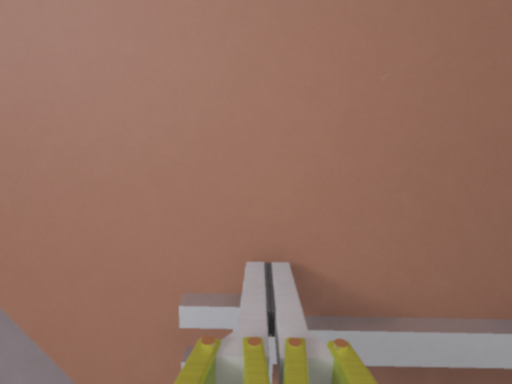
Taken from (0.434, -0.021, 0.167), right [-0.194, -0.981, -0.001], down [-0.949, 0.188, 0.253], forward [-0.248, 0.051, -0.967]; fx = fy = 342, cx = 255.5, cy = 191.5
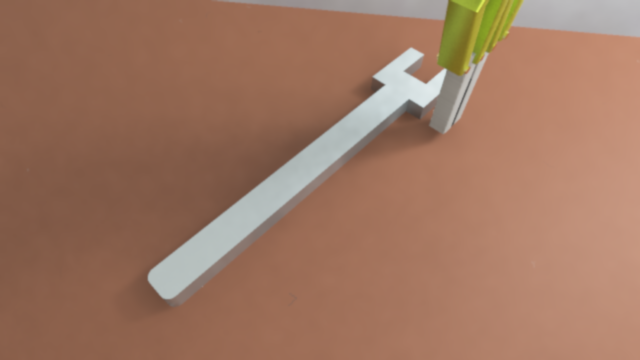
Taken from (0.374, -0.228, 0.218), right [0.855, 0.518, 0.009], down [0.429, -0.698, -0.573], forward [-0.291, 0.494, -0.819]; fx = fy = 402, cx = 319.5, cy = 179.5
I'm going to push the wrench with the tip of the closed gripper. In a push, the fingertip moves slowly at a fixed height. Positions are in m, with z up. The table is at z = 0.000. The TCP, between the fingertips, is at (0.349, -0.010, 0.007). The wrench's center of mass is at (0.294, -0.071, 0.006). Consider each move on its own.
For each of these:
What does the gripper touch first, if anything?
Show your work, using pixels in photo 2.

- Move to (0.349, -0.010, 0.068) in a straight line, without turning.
Path of the gripper's tip: (444, 121) to (471, 51)
Height above the table: 0.007 m to 0.068 m
Nothing is in the way.
Answer: Nothing

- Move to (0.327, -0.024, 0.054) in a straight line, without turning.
Path of the gripper's tip: (444, 121) to (422, 70)
Height above the table: 0.007 m to 0.054 m
Nothing is in the way.
Answer: Nothing
